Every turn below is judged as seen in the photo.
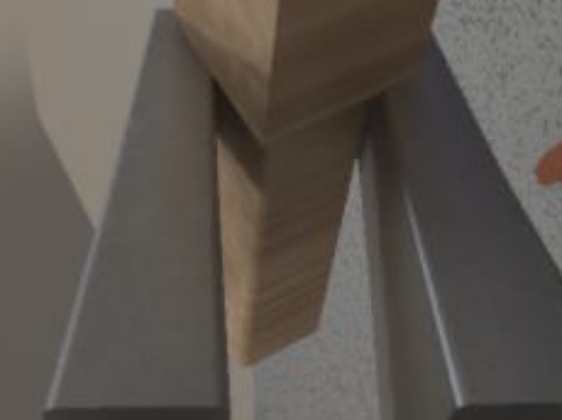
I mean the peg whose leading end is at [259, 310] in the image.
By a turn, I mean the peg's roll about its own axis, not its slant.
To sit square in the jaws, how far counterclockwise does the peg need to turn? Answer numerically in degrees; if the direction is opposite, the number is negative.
-27
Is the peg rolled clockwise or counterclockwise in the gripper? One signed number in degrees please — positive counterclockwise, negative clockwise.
+27
